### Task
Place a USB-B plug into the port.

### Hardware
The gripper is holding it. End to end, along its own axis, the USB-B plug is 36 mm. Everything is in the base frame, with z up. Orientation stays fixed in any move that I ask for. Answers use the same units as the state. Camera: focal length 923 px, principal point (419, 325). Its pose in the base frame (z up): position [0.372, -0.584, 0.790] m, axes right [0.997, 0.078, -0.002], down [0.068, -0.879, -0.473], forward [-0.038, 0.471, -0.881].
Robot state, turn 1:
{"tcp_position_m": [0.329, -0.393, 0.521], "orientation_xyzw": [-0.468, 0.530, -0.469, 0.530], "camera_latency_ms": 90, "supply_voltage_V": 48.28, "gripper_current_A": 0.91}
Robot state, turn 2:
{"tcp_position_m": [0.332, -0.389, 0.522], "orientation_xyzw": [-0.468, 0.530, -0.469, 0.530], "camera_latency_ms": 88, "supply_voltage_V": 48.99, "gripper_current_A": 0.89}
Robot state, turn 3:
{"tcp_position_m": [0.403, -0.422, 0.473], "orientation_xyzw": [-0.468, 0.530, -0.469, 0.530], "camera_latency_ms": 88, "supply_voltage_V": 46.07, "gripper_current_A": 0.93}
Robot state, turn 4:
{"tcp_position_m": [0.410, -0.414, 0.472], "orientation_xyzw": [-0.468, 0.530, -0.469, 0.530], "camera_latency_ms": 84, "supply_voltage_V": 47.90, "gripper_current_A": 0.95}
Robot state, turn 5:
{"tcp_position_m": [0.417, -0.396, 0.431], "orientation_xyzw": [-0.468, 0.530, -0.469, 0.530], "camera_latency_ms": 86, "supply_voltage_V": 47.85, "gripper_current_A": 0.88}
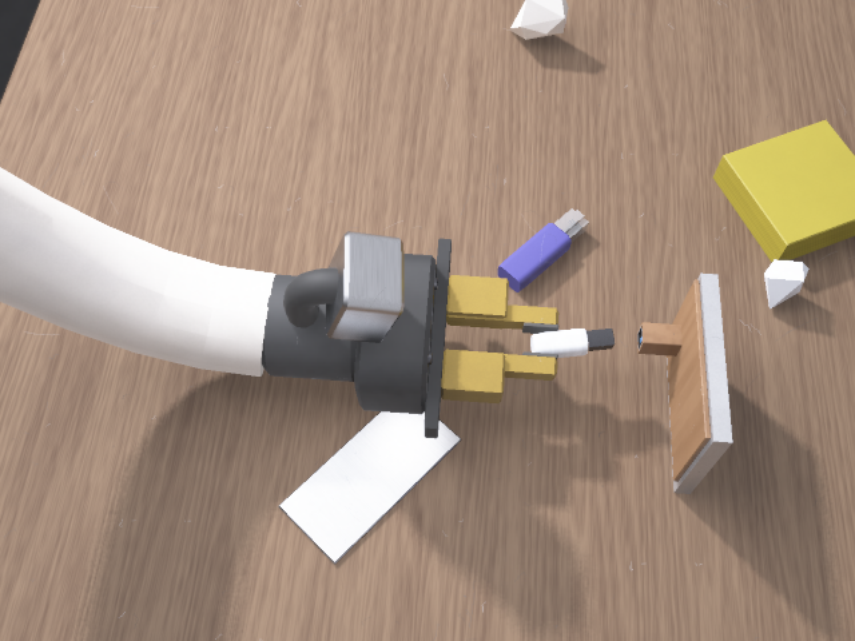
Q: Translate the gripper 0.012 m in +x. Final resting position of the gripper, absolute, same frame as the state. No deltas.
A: [0.429, -0.396, 0.431]
